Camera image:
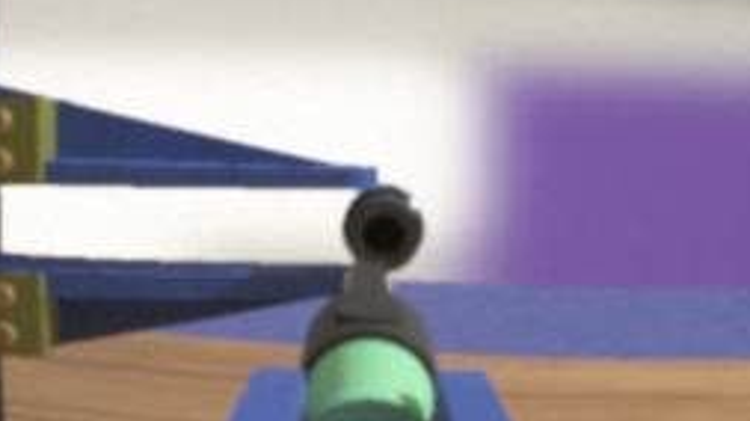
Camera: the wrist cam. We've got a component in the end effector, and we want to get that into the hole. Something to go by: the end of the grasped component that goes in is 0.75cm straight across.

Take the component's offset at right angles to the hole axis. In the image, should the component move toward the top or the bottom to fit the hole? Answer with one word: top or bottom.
top

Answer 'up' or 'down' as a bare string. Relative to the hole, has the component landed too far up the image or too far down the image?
down

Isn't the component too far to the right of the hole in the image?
No

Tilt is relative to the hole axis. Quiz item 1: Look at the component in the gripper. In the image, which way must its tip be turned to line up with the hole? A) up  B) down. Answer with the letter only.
B
